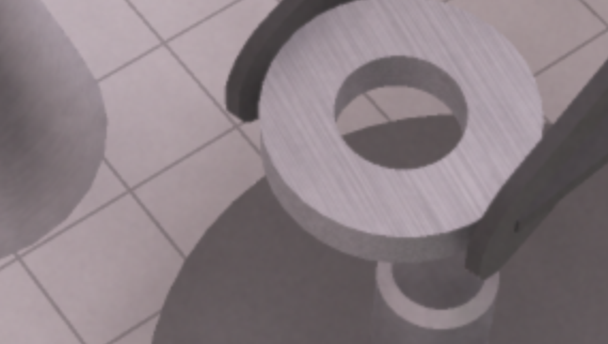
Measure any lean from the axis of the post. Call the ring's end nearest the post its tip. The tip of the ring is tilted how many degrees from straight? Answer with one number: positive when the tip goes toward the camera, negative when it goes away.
-3°

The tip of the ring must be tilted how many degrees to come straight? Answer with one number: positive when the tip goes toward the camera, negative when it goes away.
+3°

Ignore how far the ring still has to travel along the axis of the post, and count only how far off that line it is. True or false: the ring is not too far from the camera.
False

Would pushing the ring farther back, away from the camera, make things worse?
Yes

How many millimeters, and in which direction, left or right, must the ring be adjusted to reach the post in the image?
7.8 mm, right

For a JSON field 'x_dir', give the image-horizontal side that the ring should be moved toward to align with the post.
right
